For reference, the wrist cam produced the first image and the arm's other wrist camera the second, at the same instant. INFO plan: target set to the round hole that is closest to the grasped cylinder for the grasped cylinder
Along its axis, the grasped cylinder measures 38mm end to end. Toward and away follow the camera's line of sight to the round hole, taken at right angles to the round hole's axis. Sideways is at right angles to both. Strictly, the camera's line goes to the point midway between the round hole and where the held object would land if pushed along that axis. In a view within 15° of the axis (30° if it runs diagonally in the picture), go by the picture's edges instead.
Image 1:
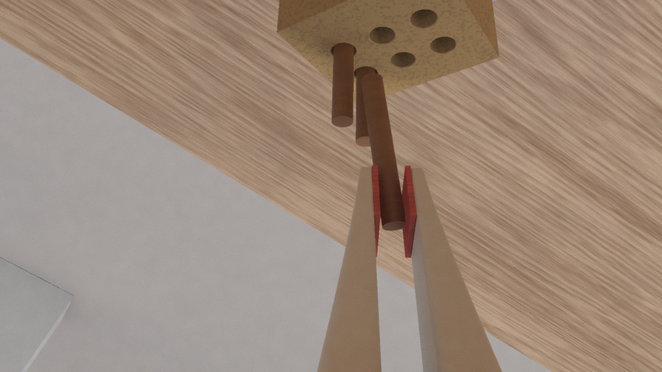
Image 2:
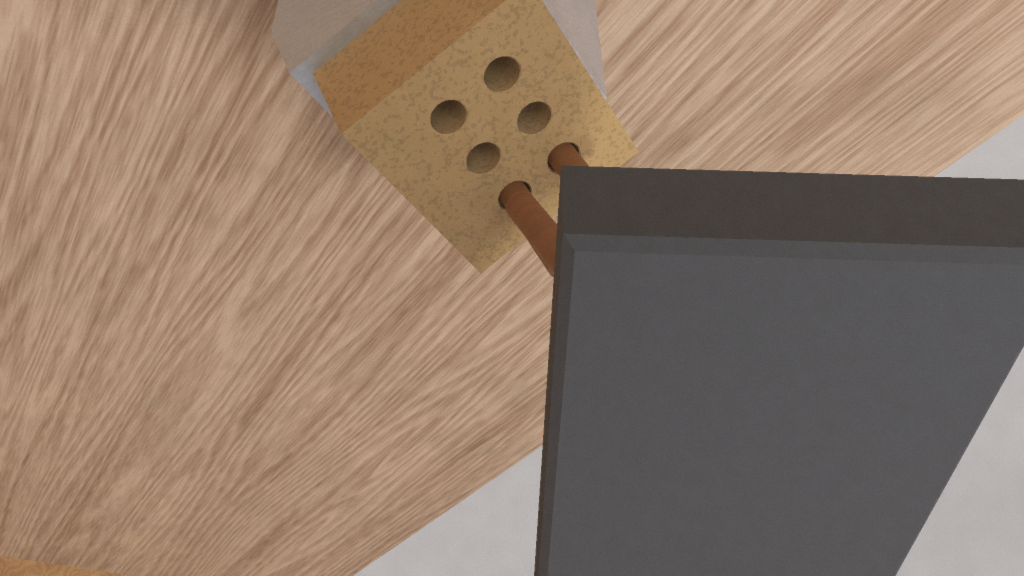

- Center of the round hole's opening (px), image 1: [382, 35]
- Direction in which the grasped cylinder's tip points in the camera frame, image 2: [-0.36, -0.52, 0.77]
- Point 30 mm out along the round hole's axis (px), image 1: [383, 141]
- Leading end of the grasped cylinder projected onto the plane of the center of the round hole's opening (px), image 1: [371, 41]
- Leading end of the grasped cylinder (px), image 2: [520, 205]

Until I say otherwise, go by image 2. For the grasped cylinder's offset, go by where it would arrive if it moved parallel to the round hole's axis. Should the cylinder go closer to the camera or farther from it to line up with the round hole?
Closer

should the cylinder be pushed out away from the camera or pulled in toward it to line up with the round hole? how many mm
pulled in toward the camera, 3.2 mm
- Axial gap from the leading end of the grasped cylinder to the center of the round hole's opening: 11.7 mm
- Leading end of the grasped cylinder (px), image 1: [371, 80]
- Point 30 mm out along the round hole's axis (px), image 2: [553, 261]
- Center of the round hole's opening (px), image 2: [483, 159]

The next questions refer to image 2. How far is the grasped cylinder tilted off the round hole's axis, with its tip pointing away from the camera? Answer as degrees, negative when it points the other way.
6
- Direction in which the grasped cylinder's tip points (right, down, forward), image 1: [-0.09, -0.89, 0.44]
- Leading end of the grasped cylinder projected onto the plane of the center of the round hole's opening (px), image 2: [495, 168]
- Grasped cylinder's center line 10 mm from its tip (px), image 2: [543, 233]
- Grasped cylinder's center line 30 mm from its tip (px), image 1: [389, 191]

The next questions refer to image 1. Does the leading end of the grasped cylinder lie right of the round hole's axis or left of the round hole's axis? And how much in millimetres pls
Left, 2.6 mm

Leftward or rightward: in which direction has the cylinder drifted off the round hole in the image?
Leftward
